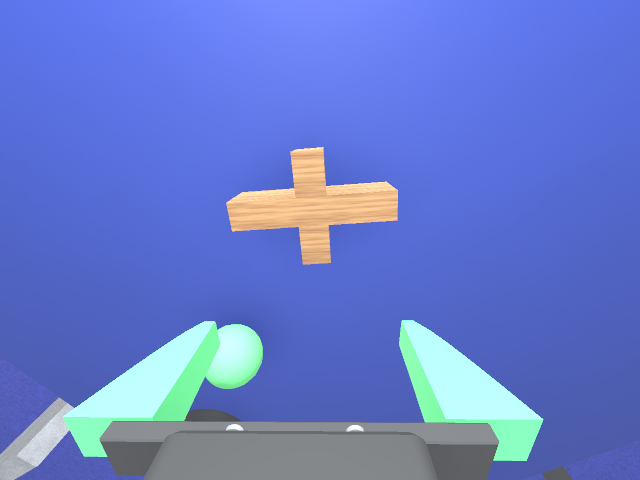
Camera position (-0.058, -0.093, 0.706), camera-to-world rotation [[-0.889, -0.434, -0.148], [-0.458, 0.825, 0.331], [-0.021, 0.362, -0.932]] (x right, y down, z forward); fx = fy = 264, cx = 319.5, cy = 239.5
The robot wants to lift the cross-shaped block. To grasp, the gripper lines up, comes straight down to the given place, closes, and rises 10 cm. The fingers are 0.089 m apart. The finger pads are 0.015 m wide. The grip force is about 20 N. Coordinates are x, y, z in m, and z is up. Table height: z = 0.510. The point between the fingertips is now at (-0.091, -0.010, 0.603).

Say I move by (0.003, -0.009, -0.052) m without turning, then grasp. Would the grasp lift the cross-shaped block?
No

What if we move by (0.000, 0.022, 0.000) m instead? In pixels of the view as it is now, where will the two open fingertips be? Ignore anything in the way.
(204, 363) and (376, 362)

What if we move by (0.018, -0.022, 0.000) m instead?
(196, 283) and (393, 281)
